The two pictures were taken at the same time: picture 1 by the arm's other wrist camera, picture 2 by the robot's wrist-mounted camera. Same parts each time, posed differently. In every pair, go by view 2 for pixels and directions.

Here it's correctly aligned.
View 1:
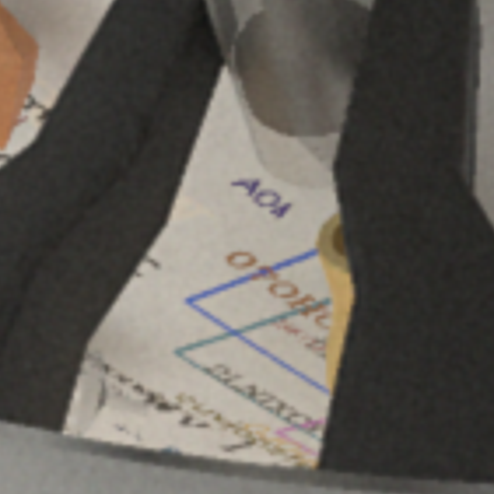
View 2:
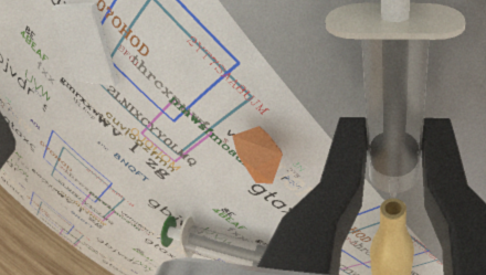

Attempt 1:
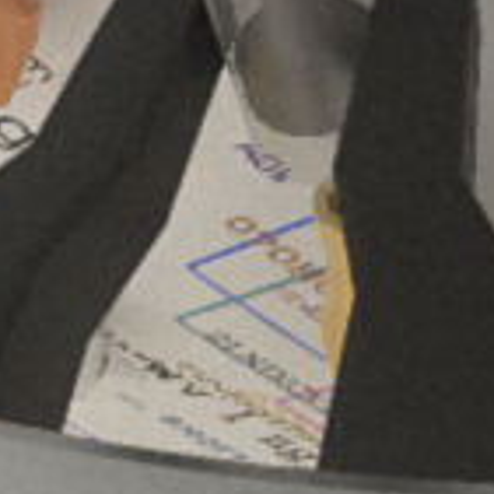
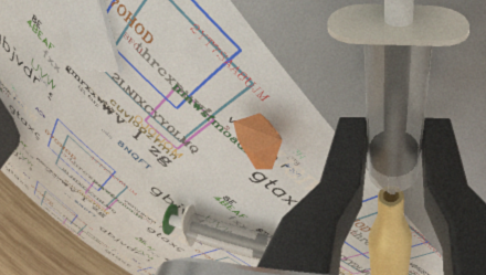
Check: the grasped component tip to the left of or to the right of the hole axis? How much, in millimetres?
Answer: 0 mm
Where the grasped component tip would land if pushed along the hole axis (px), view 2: [391, 201]

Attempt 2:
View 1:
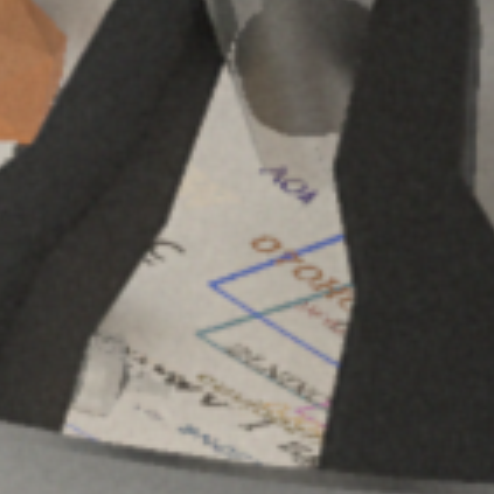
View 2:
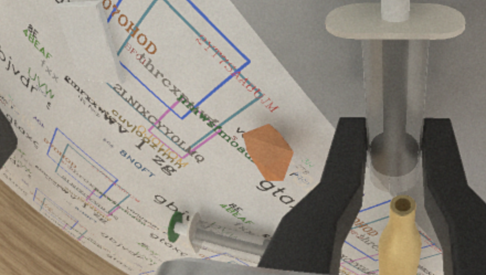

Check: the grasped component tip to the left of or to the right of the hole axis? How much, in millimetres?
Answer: Left, 4 mm
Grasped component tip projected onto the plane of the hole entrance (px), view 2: [393, 208]
